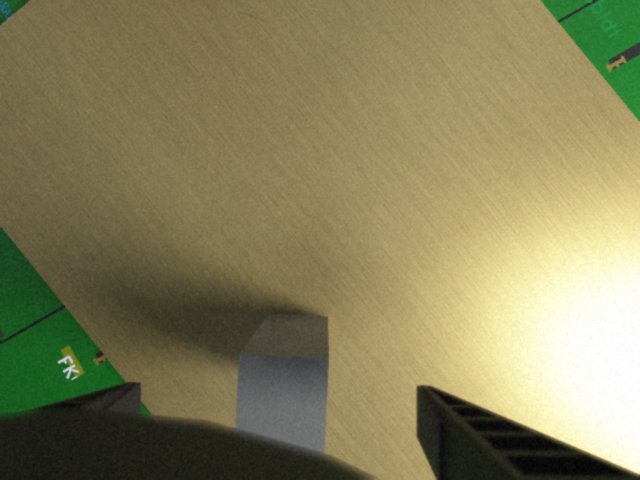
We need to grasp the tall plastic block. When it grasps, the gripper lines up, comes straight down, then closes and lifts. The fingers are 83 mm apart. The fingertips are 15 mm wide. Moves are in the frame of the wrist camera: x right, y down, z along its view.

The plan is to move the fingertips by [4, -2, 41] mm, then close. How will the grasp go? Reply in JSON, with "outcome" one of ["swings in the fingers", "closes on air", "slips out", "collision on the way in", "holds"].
{"outcome": "holds"}
